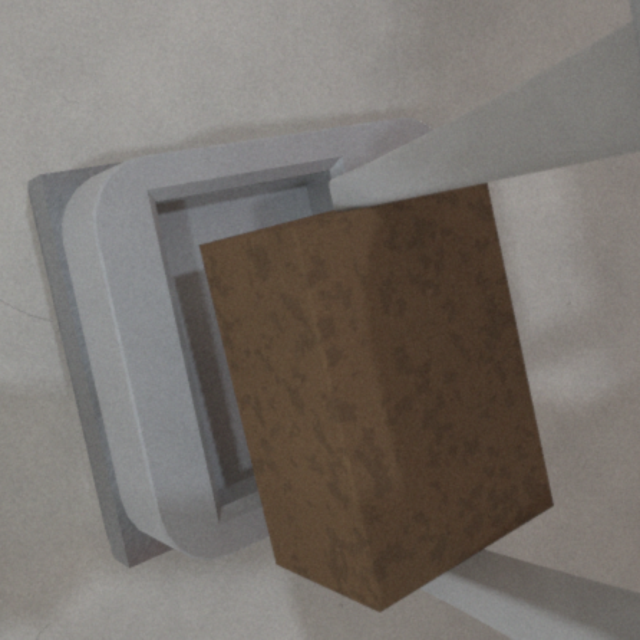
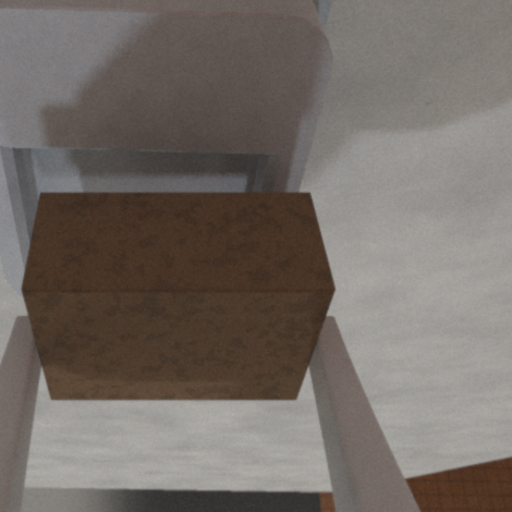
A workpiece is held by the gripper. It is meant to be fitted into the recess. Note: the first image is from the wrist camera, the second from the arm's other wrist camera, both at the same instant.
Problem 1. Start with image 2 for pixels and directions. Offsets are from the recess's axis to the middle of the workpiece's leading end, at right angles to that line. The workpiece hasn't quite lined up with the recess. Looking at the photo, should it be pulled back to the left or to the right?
It should be pulled back to the left.

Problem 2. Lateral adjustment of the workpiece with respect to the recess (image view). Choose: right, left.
Left

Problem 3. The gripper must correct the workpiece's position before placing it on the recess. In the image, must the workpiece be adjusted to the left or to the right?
To the left

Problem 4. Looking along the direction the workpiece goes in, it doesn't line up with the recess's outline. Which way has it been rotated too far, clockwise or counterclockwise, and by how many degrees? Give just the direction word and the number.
counterclockwise 2

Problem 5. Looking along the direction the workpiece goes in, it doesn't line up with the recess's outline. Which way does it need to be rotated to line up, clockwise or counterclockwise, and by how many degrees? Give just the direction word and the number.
clockwise 2

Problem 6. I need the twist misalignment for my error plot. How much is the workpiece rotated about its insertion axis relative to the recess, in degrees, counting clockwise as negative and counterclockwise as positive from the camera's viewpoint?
2°
